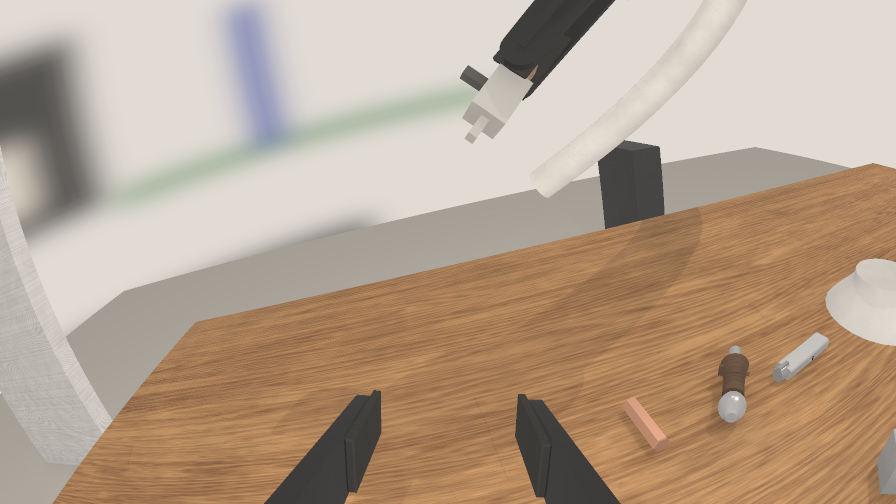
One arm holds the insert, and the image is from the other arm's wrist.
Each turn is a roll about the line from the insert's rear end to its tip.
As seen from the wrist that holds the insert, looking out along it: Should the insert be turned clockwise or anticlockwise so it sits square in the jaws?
Clockwise

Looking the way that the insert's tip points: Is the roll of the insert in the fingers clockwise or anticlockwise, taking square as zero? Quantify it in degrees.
16° anticlockwise

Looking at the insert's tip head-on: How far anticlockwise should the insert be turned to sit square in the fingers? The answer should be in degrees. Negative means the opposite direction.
16

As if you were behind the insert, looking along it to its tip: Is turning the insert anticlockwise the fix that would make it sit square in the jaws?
No
